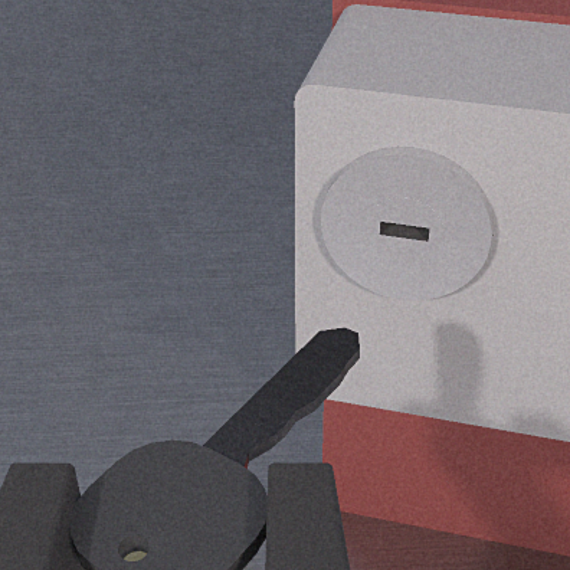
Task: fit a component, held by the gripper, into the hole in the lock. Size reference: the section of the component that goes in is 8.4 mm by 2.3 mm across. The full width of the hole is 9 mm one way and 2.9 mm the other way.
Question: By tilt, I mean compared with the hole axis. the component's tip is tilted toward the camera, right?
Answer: yes
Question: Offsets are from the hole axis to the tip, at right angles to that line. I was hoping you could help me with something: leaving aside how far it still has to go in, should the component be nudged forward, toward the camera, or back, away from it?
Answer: forward
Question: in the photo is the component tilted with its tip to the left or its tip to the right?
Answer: right
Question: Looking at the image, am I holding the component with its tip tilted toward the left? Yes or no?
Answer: No
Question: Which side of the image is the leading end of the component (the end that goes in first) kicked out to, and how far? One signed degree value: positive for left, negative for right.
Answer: -19.3°
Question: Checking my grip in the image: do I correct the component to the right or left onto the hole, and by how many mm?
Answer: Right, 3.1 mm
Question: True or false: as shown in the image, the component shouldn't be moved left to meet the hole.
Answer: True
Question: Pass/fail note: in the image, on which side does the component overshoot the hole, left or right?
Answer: Left
